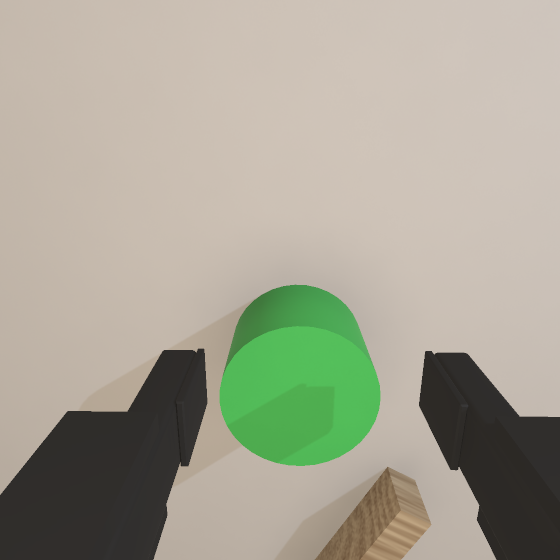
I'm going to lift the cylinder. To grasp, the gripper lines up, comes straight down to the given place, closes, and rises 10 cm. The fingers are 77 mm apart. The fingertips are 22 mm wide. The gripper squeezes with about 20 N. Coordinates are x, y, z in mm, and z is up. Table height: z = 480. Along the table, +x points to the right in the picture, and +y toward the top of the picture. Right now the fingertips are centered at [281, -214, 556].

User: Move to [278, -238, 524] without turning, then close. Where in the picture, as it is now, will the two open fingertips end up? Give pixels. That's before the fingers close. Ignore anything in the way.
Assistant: [214, 385] and [386, 387]

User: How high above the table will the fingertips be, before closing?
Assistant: 44 mm

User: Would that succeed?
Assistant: Yes.

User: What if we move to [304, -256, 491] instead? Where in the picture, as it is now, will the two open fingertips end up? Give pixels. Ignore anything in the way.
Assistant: [274, 382] and [420, 384]

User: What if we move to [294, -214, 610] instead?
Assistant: [220, 491] and [541, 496]

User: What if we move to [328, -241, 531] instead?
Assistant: [326, 401] and [506, 403]

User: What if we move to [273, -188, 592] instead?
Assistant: [145, 359] and [438, 362]
